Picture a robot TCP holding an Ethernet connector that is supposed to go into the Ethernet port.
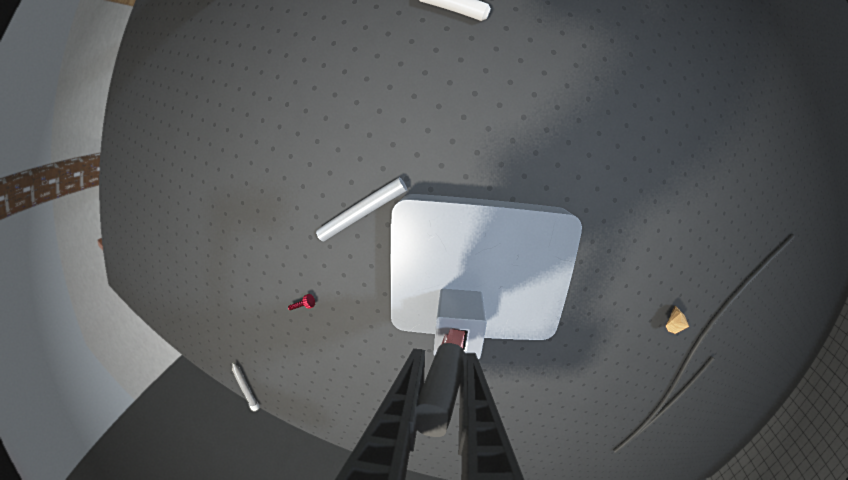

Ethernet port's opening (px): (459, 339)
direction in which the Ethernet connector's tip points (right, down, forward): [0.23, -0.25, 0.94]
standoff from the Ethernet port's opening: 3 mm
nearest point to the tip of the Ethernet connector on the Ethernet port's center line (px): (459, 343)
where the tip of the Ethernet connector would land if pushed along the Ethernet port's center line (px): (456, 336)
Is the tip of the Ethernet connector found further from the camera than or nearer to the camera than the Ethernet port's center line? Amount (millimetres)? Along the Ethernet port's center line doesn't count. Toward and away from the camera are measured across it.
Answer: nearer, 2 mm
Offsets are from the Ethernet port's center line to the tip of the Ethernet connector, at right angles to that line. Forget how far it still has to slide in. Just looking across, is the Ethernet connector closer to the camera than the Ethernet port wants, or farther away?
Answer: closer
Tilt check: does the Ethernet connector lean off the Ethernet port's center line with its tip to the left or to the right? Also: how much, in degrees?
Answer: right, 8.5°
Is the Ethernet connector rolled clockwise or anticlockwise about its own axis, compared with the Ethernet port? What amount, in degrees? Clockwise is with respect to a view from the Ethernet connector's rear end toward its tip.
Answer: anticlockwise, 1.3°
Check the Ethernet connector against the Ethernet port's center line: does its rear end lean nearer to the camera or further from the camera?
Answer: nearer
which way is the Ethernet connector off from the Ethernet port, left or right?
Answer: left
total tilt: 9.2°
